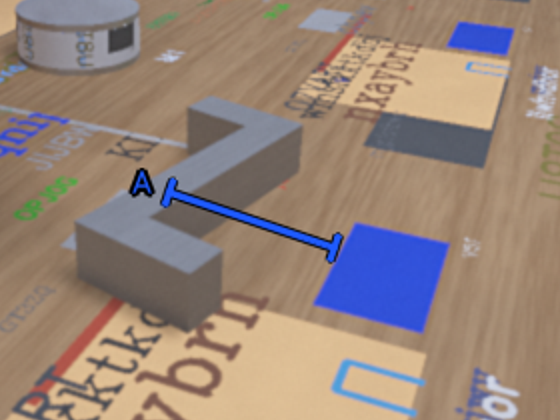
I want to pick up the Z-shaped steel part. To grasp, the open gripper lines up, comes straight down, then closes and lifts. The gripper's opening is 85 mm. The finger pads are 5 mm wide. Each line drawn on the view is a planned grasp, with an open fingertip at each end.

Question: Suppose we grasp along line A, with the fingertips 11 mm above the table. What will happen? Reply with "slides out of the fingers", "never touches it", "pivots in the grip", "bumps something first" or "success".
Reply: success
